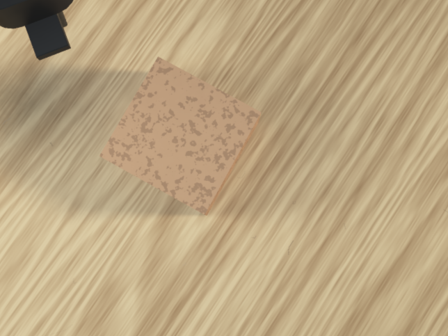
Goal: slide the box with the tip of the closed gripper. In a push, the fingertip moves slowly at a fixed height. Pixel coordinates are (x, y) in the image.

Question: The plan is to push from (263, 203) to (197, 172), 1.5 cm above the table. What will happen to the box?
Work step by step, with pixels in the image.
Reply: In the image, it goes mostly left.
The center of mass is at (183, 138).
The push's line passes below the center of mass.
Pushing left, below the center of mass, turns it clockwise.
Answer: It slides, and turns clockwise by about 15° (seen from above).
